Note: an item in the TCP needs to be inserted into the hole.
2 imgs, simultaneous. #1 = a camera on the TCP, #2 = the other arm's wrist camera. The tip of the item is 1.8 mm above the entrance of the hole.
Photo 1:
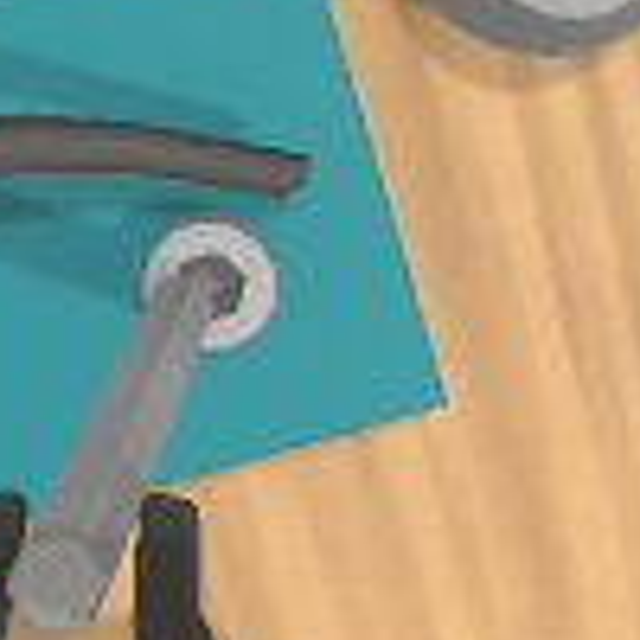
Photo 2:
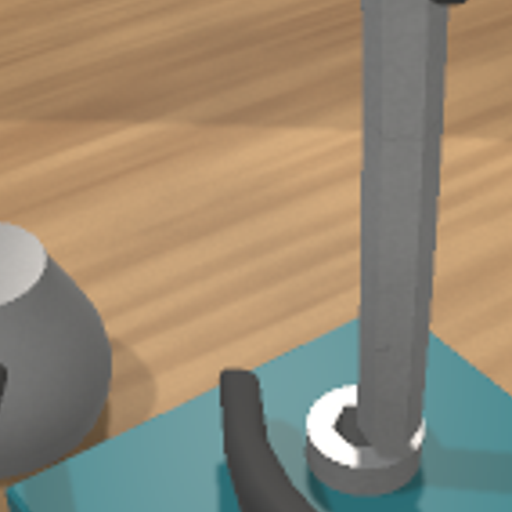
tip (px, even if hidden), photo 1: (180, 307)
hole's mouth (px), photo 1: (209, 287)
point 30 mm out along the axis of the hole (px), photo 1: (207, 394)
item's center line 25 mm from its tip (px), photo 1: (150, 375)
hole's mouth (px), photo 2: (365, 425)
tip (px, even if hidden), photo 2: (388, 428)
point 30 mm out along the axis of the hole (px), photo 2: (383, 208)
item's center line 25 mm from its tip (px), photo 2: (397, 266)
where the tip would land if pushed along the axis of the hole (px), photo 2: (387, 439)
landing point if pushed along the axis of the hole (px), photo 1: (180, 301)

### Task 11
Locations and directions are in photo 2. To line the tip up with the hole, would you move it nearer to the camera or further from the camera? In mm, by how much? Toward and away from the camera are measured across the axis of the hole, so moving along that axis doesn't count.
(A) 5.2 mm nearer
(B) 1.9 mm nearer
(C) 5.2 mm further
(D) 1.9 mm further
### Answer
D

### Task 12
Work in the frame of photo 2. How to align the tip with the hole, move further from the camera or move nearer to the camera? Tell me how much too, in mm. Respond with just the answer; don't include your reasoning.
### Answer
1.9 mm further

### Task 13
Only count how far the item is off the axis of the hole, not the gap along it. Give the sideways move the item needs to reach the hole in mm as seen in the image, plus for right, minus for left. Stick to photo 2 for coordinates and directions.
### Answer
-2.7 mm

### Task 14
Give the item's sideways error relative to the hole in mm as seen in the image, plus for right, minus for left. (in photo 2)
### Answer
+2.7 mm

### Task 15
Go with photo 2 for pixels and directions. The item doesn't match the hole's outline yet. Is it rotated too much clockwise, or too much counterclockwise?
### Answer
It's rotated too much clockwise.

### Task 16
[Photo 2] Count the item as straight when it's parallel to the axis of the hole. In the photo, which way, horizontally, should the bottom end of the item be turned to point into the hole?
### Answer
Left

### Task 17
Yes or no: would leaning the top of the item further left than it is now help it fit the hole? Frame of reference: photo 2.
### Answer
no

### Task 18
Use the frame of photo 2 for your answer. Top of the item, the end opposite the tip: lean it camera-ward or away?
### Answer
Away

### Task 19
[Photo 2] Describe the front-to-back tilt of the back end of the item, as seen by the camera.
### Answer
Leaning toward the camera

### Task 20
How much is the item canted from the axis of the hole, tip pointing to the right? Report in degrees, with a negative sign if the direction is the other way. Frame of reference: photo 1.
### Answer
5

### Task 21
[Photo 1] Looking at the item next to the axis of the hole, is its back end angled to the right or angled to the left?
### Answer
left

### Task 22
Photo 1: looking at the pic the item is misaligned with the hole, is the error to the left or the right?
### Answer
to the left

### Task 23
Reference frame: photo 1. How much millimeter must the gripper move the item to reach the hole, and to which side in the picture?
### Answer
2.8 mm to the right
